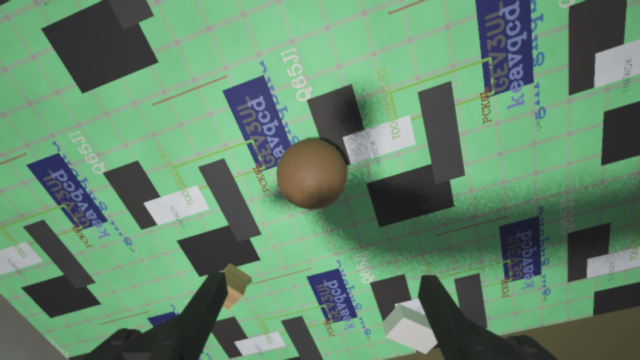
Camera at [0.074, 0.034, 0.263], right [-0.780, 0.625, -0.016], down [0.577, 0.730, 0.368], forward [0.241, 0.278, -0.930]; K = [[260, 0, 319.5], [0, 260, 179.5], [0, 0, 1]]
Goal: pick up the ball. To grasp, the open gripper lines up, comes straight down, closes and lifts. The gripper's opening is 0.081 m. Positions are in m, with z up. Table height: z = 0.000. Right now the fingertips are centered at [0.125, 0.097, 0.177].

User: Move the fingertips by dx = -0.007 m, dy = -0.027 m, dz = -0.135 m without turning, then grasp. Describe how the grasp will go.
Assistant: It slips out as the fingers close.
